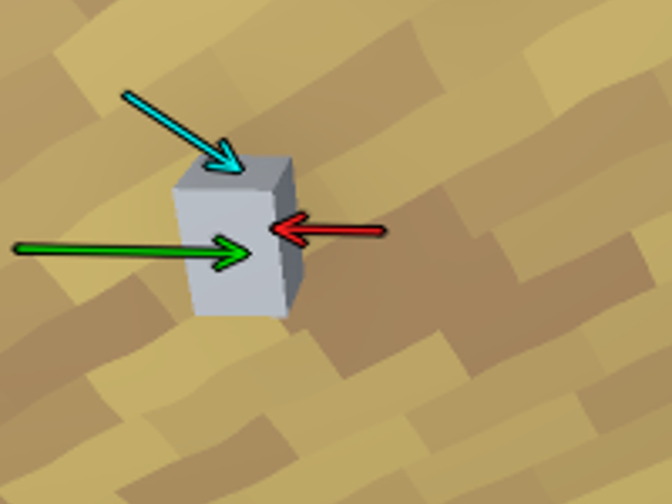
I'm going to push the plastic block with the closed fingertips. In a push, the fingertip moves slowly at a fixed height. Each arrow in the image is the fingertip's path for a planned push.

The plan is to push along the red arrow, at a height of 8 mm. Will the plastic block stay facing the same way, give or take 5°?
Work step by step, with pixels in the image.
The push goes from (381, 231) to (276, 228).
In the image, it goes mostly left.
The center of mass is at (243, 235). Projected to the push's height, it's at (247, 228).
The push's line passes through the center of mass.
Pushing left, through the center of mass, slides it with almost no turn.
Answer: Yes.
